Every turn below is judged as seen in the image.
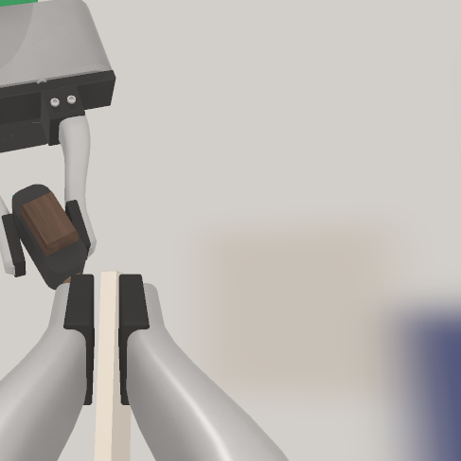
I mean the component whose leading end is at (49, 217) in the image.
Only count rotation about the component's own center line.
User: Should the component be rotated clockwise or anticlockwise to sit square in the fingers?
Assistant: Clockwise
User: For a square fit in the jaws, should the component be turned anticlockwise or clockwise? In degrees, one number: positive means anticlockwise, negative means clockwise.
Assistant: -14
